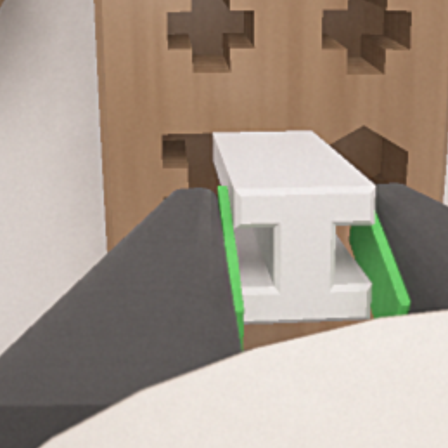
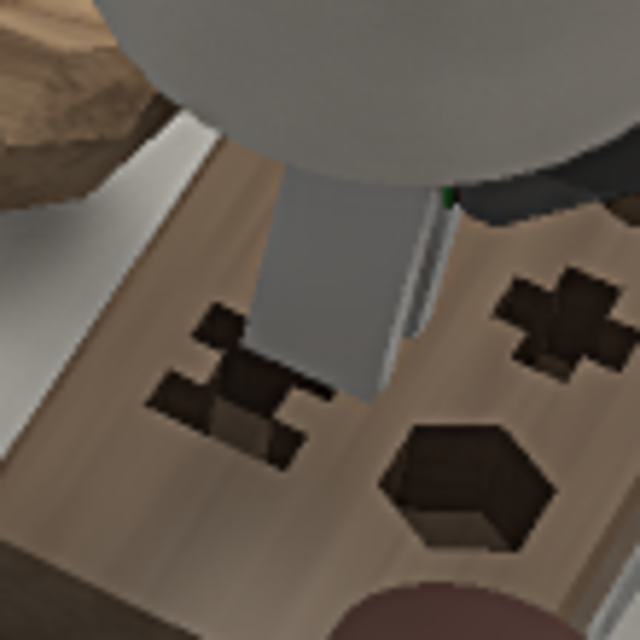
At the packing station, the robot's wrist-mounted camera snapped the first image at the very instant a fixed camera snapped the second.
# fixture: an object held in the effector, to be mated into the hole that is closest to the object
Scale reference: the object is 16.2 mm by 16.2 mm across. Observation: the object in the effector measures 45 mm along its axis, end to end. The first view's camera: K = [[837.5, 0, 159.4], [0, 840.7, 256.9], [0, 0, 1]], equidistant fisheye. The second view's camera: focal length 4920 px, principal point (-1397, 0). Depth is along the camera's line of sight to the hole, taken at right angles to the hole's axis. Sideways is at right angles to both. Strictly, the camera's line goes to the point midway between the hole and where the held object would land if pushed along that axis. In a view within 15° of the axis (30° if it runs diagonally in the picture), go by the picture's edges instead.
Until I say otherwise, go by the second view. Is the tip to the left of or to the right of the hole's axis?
Right

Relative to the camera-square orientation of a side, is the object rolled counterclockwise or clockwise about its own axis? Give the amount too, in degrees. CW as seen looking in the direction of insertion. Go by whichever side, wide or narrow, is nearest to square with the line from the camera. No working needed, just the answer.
Clockwise, 14°

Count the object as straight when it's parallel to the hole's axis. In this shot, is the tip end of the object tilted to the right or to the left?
It's tilted to the left.

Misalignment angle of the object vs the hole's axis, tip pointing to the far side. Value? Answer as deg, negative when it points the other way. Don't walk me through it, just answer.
-6

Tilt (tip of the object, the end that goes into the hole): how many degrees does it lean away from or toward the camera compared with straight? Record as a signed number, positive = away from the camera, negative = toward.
-6°
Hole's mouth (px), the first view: (212, 181)
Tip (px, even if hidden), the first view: (262, 179)
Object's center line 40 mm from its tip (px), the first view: (299, 246)
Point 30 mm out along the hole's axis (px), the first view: (224, 245)
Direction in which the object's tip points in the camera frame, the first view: [0.01, -0.29, 0.96]
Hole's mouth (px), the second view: (248, 385)
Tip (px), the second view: (335, 334)
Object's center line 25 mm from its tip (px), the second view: (372, 195)
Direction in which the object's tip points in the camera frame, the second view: [0.08, 0.69, 0.72]
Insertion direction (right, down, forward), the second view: [0.15, 0.62, 0.77]
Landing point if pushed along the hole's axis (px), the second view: (323, 389)
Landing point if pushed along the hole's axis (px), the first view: (255, 159)
